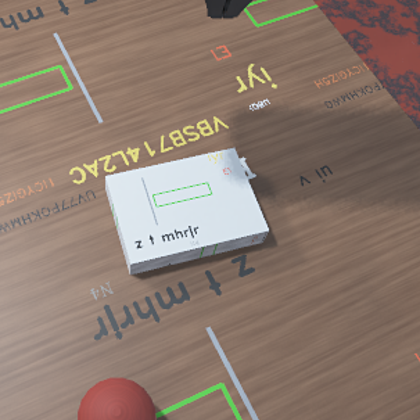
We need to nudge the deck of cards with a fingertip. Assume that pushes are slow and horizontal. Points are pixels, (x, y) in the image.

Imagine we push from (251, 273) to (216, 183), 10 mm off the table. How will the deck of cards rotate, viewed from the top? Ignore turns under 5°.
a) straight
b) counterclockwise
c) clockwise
b
